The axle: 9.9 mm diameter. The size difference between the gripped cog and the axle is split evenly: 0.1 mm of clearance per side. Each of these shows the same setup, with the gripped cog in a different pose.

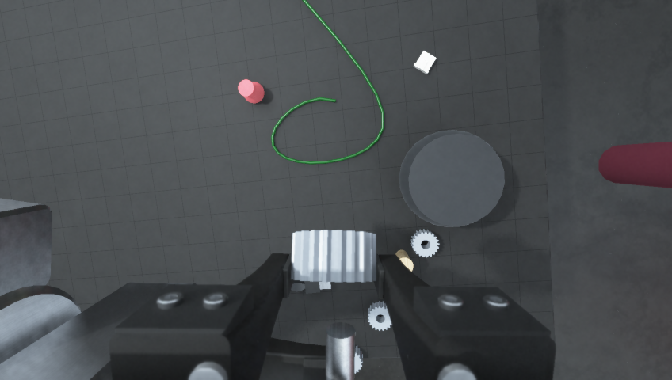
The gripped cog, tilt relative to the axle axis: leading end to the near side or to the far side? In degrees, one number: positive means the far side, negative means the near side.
-20
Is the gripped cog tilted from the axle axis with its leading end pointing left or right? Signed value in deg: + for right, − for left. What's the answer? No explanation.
0
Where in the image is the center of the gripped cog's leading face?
[333, 279]
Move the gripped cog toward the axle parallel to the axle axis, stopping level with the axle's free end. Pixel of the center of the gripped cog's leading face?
[333, 325]
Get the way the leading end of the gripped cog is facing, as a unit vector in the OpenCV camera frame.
[-0.02, 0.98, -0.22]

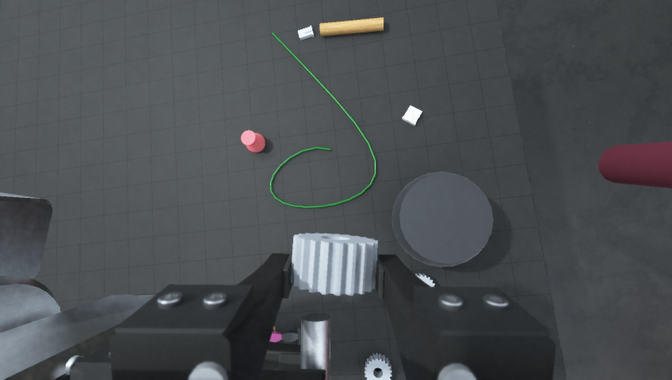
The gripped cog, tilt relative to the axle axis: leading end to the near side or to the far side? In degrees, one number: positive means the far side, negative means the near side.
+3
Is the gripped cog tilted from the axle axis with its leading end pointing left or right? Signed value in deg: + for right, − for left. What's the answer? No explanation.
-3
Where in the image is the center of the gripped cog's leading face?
[332, 283]
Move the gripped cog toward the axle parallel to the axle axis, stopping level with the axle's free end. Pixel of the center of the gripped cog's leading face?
[332, 317]
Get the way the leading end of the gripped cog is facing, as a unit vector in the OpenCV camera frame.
[-0.07, 1.00, -0.03]

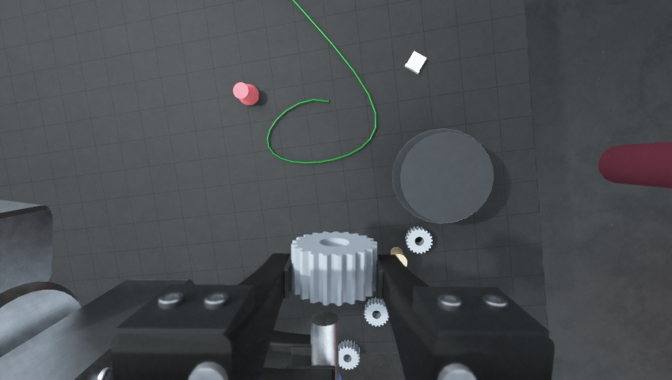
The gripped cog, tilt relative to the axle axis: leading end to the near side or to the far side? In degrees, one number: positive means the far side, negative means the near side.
0
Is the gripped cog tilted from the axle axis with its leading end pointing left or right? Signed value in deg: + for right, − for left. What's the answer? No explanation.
-1
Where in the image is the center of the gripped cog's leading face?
[334, 285]
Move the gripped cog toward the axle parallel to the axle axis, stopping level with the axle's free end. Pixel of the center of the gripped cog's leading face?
[334, 322]
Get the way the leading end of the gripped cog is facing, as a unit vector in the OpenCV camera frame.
[-0.01, 0.99, 0.13]

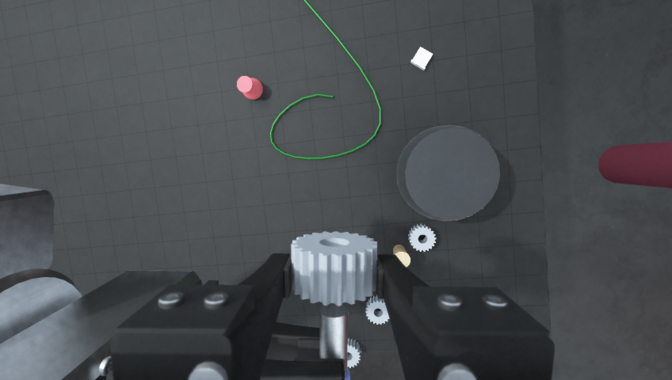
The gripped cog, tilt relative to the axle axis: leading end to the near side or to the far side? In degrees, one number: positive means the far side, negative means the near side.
0
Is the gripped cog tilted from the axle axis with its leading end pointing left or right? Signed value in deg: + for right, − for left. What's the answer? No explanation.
0
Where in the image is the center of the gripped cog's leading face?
[334, 285]
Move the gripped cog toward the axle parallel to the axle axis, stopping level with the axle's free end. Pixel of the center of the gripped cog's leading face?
[333, 310]
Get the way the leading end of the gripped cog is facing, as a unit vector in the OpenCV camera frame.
[-0.01, 0.99, 0.13]

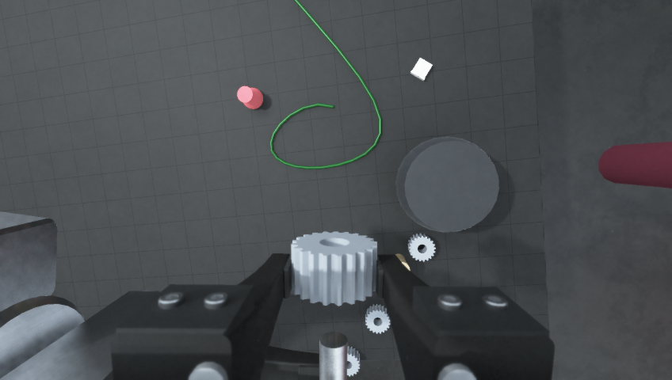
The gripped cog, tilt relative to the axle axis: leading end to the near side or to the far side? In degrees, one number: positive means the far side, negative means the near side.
0
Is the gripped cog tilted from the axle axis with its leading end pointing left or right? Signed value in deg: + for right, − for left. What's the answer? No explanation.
0
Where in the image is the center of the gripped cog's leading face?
[334, 285]
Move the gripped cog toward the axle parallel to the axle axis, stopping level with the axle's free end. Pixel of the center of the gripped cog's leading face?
[333, 339]
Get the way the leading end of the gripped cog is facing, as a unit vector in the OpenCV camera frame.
[-0.01, 0.99, 0.13]

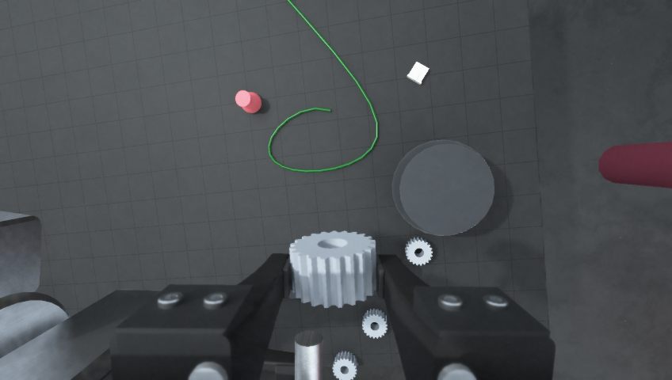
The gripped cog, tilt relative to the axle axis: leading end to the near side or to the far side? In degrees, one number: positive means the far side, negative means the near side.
+3
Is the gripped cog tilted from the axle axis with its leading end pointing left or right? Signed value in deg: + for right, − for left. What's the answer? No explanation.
+4
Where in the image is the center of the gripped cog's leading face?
[334, 286]
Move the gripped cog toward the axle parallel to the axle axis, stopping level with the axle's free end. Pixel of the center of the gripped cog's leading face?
[334, 338]
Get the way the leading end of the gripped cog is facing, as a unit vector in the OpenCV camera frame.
[0.05, 0.98, 0.16]
